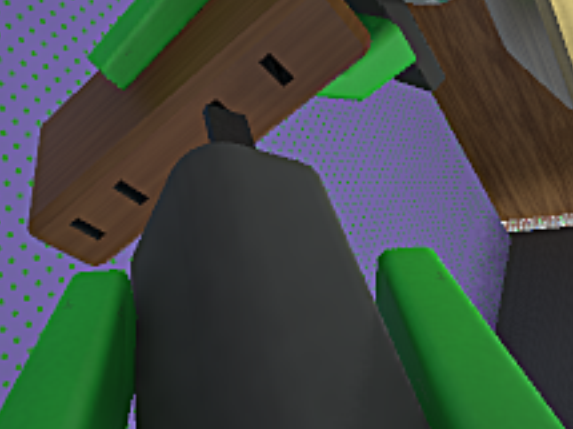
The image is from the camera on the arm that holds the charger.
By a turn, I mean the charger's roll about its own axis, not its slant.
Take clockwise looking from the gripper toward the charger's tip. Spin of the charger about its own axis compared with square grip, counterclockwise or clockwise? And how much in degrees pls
28° clockwise
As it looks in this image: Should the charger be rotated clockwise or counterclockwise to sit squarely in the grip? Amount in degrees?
28° counterclockwise
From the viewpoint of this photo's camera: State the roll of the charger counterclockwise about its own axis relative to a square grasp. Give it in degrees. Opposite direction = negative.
-28
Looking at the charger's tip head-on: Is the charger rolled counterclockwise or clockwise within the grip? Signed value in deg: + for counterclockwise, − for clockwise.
+28
